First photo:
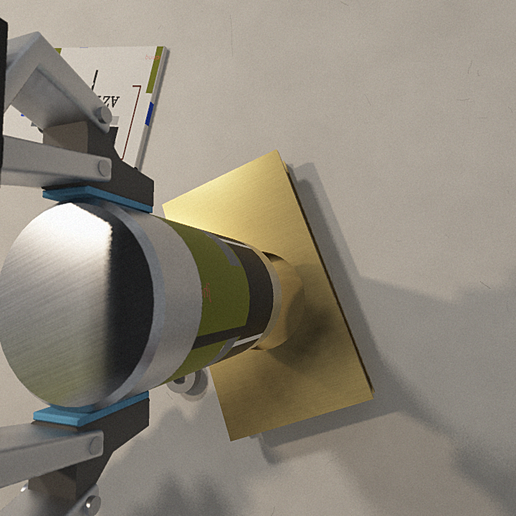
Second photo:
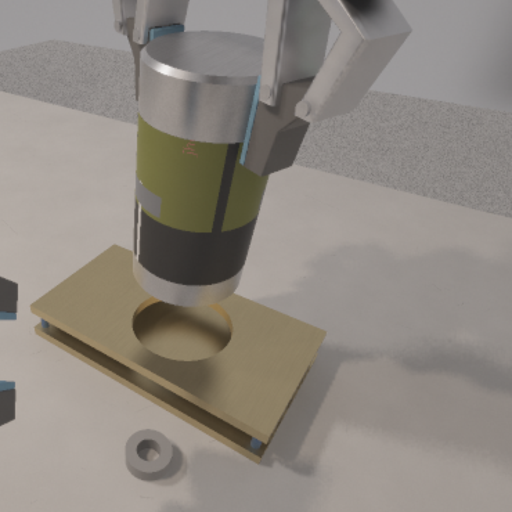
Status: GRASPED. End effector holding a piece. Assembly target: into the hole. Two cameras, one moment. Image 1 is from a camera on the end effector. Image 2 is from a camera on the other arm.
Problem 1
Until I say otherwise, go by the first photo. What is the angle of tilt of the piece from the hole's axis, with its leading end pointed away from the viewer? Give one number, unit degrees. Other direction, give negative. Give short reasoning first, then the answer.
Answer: Leading end at (229, 296)
50 mm back along its center line: (179, 298)
If it were straight, that would be at (183, 288)
The difference has a component of 1.7 px away from the viewer
At about 2.16 px/mm, that's 1.7 / 2.16 = 0.8 mm
Its rear end leans asin(0.8 / 50) = 1° that way, so its leading end points toward the viewer
So: -1
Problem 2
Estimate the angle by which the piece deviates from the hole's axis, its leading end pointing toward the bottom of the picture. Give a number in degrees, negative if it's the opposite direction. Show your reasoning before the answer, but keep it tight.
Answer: Leading end at (229, 296)
50 mm back along its center line: (179, 298)
If it were straight, that would be at (183, 288)
The difference has a component of 10.0 px toward the bottom of the picture
At about 2.46 px/mm, that's 10.0 / 2.46 = 4.1 mm
Its rear end leans asin(4.1 / 50) = 5° that way, so its leading end points toward the top of the picture
So: -5
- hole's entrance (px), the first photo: (256, 300)
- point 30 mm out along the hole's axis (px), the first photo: (239, 297)
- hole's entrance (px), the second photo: (182, 323)
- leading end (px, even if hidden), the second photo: (185, 270)
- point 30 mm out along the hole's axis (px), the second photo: (186, 284)
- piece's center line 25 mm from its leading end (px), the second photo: (191, 233)
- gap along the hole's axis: 40.4 mm
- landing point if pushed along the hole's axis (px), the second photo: (180, 324)
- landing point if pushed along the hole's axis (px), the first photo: (253, 300)
